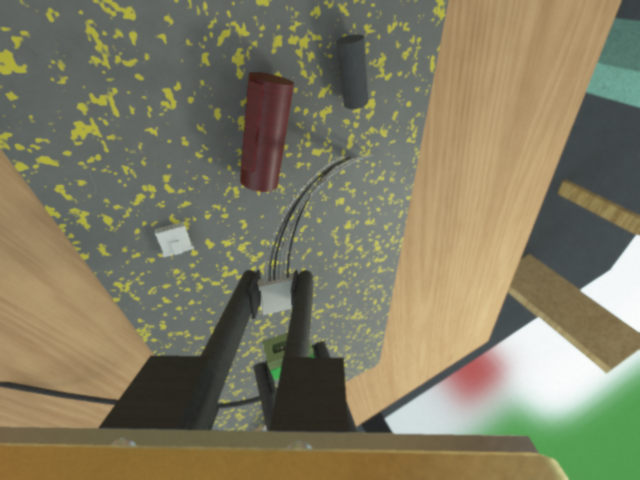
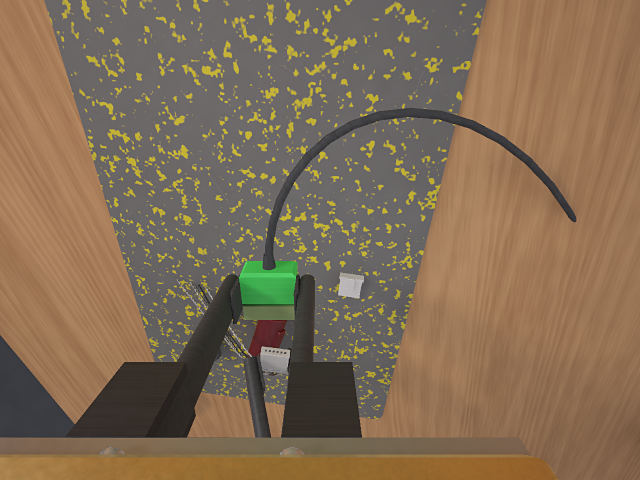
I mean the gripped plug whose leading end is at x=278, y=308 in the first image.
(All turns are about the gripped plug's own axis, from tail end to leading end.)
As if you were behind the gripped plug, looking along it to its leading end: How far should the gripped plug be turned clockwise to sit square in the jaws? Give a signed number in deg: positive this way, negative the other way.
+21
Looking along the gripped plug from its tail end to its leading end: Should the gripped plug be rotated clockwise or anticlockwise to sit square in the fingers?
clockwise
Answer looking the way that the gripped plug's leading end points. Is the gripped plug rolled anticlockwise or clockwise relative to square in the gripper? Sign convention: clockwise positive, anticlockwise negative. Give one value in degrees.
-21
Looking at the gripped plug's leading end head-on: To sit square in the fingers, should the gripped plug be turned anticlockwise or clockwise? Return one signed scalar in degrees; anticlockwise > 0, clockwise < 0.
+21
